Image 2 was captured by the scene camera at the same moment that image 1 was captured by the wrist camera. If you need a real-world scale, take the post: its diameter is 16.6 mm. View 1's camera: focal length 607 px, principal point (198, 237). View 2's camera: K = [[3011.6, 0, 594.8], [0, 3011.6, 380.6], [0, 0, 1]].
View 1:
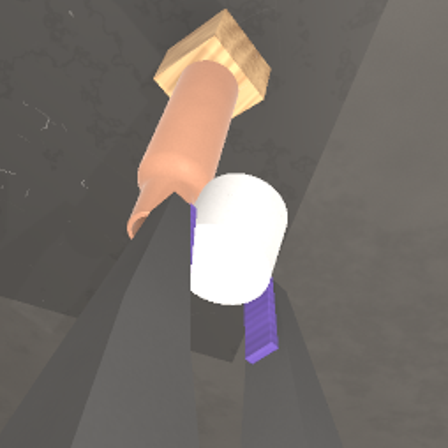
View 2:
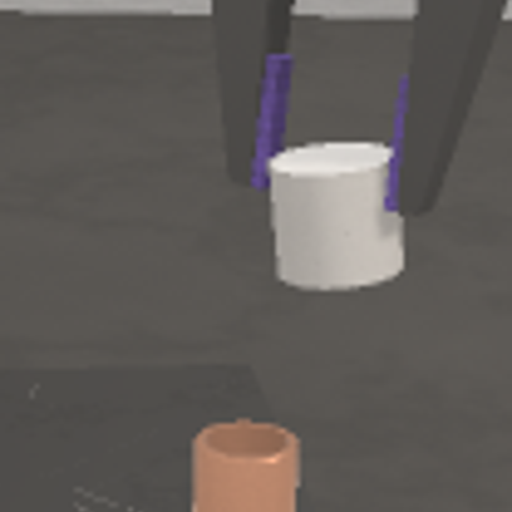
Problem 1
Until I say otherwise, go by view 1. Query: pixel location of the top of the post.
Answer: (154, 233)
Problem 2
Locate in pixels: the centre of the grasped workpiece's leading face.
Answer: (242, 212)
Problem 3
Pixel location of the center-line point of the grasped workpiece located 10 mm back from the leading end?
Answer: (231, 238)
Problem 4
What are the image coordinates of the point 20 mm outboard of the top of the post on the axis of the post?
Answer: (135, 284)
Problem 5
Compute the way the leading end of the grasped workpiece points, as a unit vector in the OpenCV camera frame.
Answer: [0.29, -0.59, 0.76]
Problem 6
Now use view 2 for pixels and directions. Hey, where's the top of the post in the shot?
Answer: (246, 440)
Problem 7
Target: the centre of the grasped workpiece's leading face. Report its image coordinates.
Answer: (341, 271)
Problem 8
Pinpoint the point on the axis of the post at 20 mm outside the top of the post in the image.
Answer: (251, 323)
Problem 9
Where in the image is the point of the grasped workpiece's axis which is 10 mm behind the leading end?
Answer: (336, 214)
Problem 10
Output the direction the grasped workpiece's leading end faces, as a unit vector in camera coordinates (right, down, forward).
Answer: [0.05, 0.95, 0.32]
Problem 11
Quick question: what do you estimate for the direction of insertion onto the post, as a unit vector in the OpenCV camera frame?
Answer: [-0.07, 0.93, 0.35]
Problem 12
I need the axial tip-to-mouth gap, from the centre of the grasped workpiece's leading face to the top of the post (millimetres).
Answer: 17.3
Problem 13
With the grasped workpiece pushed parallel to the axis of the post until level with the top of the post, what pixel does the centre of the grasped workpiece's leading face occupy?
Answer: (336, 366)
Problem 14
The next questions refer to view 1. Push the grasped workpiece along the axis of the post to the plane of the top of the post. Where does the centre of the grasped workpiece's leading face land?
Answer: (252, 168)
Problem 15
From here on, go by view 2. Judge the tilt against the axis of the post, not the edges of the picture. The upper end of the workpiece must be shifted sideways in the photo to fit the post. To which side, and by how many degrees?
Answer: Right, 7°
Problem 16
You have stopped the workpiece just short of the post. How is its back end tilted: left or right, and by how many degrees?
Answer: Left, 7°
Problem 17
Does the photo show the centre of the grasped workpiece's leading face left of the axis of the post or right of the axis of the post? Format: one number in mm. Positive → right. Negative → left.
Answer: 14.4
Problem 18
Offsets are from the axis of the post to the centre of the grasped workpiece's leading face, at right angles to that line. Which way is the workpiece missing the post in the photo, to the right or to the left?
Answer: It's missing it to the right.
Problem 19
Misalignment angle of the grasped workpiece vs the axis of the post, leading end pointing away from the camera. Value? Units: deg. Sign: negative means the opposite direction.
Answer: -3
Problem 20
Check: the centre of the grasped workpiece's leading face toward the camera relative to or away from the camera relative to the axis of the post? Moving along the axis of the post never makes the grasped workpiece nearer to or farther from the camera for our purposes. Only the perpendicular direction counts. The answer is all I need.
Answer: away
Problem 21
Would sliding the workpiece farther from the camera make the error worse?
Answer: Yes
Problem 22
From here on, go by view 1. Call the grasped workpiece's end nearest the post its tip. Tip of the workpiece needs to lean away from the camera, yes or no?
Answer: No
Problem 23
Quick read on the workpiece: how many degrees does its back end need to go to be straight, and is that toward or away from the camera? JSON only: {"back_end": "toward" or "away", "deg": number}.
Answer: {"back_end": "away", "deg": 4}
